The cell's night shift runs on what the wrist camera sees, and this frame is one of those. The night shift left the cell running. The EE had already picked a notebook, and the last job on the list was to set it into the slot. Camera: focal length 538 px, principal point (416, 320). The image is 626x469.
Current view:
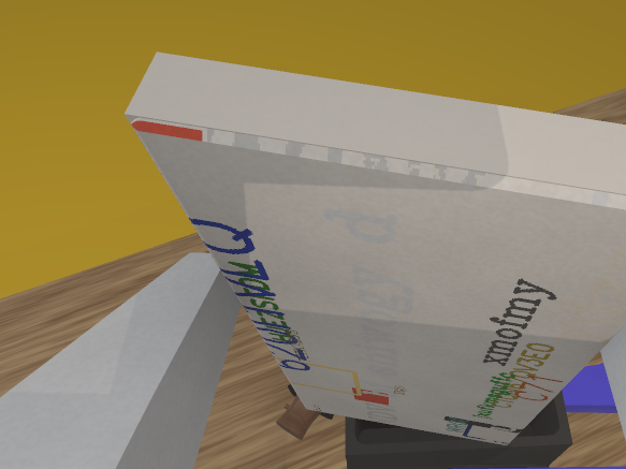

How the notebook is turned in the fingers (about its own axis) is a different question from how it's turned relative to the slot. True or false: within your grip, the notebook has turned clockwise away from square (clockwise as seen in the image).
True
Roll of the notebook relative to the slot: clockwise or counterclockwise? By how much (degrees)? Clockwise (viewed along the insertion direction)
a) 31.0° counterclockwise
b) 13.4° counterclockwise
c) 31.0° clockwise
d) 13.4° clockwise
d
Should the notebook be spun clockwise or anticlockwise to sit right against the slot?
anticlockwise
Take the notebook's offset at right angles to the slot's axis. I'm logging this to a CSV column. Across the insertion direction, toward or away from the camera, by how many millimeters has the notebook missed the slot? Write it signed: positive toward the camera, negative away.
5.6
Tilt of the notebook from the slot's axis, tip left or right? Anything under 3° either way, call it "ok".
ok
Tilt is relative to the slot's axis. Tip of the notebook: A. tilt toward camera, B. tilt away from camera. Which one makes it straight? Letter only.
A
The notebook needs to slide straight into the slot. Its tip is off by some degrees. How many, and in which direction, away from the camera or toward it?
5.0 degrees, away from the camera.
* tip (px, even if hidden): (409, 410)
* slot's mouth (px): (457, 417)
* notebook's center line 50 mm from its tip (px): (413, 356)
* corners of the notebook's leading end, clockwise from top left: (313, 378), (511, 413), (507, 443), (306, 406)
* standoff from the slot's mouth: 10.7 mm
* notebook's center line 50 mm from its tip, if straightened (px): (417, 339)
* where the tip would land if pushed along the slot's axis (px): (407, 420)
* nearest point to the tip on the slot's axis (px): (461, 406)
